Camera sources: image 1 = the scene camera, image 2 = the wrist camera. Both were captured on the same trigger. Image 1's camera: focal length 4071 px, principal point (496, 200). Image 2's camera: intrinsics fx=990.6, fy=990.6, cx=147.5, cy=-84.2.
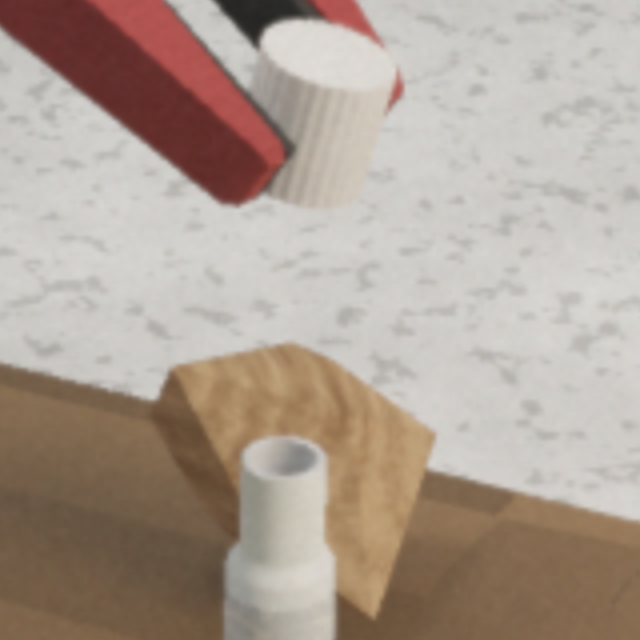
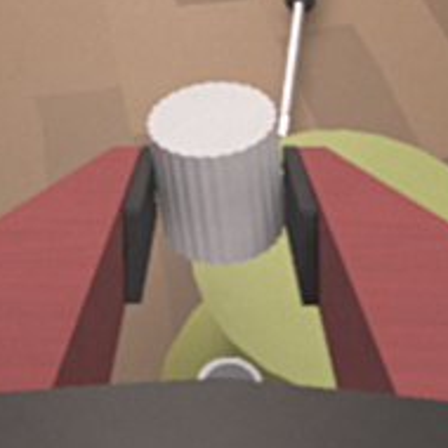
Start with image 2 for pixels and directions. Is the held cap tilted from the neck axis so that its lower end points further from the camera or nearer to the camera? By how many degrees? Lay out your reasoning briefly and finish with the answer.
Lower end at (224, 221)
10 mm back along its center line: (217, 166)
If it were straight, that would be at (224, 175)
The difference has a component of 10.5 px further from the camera
At about 5.37 px/mm, that's 10.5 / 5.37 = 2.0 mm
Its tail end leans asin(2.0 / 10) = 12° that way, so its lower end points nearer to the camera
Answer: nearer, 12 degrees
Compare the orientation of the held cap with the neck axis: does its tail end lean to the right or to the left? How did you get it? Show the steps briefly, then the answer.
Lower end at (224, 221)
10 mm back along its center line: (217, 166)
If it were straight, that would be at (224, 175)
The difference has a component of 6.6 px to the left
At about 6.96 px/mm, that's 6.6 / 6.96 = 0.9 mm
Its tail end leans asin(0.9 / 10) = 5° that way, so its lower end points to the right
Answer: left
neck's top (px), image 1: (283, 457)
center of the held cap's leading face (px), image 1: (296, 172)
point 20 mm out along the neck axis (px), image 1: (287, 331)
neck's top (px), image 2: (230, 388)
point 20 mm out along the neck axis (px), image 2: (229, 319)
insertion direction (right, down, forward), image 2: [0.05, 0.83, 0.56]
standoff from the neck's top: 44.1 mm
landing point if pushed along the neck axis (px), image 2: (226, 388)
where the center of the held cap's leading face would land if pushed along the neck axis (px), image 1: (287, 456)
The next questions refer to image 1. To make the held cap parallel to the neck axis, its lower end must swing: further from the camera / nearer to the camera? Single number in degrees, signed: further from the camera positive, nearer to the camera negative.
-3
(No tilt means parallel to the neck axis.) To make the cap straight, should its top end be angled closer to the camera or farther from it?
It should be angled farther from the camera.
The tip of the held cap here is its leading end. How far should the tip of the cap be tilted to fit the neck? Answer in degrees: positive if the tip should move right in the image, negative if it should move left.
+12°
